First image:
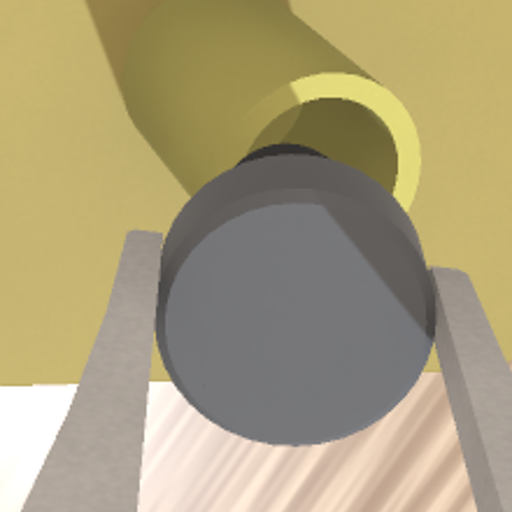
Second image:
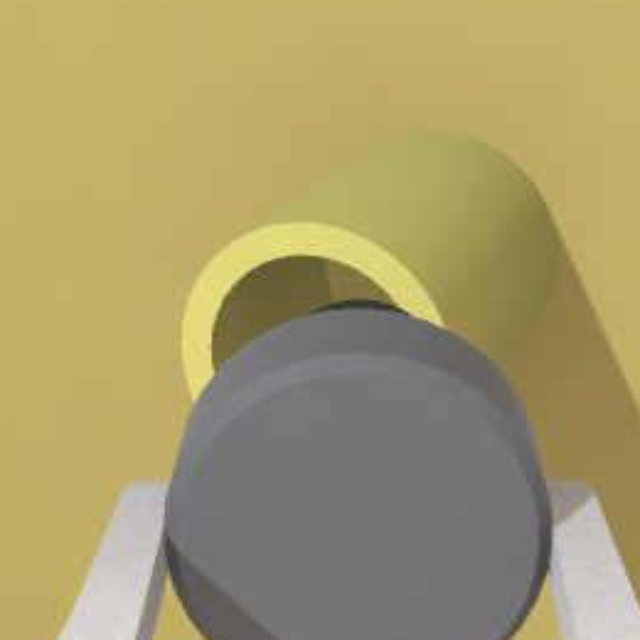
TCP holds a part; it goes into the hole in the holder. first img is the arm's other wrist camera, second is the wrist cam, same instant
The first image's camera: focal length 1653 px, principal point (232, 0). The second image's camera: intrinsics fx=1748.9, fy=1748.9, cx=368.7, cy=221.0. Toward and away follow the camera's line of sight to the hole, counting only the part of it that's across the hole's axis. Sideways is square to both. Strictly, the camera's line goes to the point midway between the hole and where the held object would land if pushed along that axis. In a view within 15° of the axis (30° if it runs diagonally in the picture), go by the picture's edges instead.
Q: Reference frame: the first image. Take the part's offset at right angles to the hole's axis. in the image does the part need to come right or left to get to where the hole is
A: right
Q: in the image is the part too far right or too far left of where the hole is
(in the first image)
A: too far left
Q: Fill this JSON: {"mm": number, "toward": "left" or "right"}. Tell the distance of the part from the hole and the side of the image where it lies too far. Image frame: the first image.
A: {"mm": 4.6, "toward": "left"}
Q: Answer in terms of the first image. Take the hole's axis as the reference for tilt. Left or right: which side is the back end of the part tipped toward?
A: Left
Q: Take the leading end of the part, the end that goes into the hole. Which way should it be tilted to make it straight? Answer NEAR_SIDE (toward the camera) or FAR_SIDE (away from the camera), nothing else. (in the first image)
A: NEAR_SIDE
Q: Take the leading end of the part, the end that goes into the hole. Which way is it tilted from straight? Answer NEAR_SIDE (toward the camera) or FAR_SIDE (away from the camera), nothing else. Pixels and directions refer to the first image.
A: FAR_SIDE
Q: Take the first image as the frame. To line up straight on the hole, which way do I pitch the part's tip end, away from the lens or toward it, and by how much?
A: Toward the lens, 15°
